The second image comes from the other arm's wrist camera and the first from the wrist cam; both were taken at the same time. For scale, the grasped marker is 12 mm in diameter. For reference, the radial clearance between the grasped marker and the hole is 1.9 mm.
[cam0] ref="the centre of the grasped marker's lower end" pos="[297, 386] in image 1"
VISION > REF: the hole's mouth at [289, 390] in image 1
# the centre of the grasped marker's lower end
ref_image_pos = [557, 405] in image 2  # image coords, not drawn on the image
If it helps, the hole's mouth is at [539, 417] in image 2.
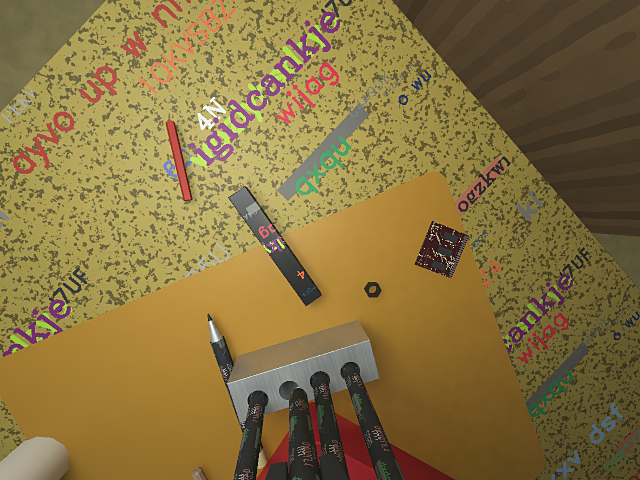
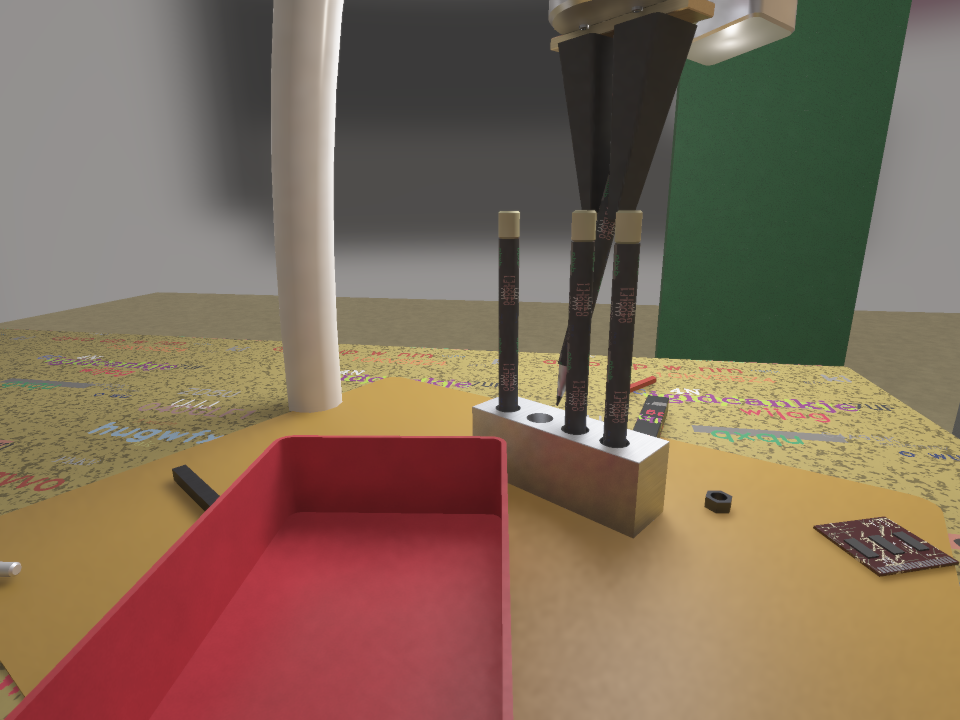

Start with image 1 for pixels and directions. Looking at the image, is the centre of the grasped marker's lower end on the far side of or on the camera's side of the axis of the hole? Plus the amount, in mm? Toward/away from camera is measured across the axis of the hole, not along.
camera's side, 8 mm
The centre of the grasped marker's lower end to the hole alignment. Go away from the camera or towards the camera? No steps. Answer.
away
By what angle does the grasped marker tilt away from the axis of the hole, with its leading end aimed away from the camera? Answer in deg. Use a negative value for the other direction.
17.0
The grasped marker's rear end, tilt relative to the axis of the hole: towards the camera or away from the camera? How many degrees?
towards, 17.0°
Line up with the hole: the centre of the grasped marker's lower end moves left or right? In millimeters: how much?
left, 6 mm
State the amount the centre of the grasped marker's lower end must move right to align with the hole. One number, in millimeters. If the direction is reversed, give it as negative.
-6
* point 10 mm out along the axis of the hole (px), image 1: [289, 398]
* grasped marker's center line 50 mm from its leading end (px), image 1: [299, 413]
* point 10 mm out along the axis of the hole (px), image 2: [540, 401]
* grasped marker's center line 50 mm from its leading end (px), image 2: [579, 321]
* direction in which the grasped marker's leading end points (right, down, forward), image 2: [-0.24, 0.96, 0.12]
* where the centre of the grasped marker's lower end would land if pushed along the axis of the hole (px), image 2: [556, 418]
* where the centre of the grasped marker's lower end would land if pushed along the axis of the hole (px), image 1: [297, 380]
